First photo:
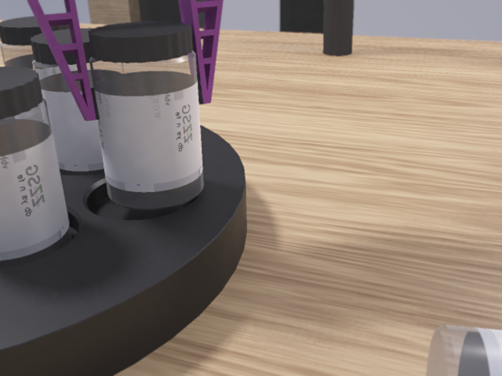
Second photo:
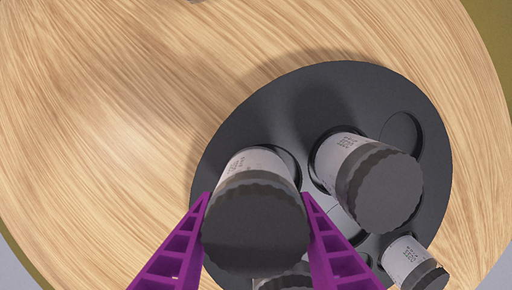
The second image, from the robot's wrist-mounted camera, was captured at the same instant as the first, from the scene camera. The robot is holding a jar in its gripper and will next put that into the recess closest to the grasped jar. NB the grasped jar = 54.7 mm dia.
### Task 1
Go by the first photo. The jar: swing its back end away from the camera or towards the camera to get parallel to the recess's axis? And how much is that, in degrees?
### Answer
1° towards
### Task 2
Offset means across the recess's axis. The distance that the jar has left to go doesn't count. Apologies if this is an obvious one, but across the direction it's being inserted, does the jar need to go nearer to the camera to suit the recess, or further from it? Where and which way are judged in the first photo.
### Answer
further
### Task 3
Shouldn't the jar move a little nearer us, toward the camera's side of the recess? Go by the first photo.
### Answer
No
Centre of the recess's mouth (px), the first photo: (142, 191)
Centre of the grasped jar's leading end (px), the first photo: (156, 190)
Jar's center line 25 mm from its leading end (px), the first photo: (152, 150)
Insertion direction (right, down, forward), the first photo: [0.02, 0.90, 0.44]
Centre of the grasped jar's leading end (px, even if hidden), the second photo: (256, 176)
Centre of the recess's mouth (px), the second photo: (264, 181)
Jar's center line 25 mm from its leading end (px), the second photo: (256, 188)
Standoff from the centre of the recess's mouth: 0.0016 m
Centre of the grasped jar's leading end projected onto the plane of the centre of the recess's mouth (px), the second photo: (256, 176)
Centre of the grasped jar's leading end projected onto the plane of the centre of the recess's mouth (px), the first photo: (156, 193)
